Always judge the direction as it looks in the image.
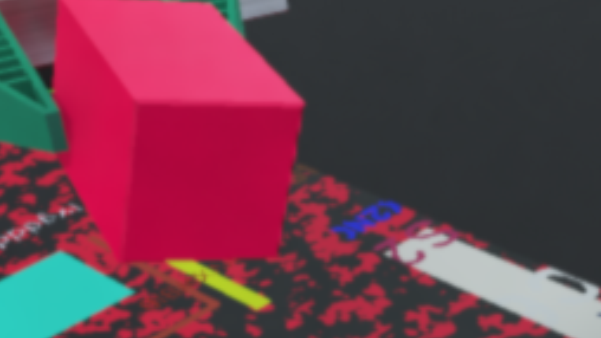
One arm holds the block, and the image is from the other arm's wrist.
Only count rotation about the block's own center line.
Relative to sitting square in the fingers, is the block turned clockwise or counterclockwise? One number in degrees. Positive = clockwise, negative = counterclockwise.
15

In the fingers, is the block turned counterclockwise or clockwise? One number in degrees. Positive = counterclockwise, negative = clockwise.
-15
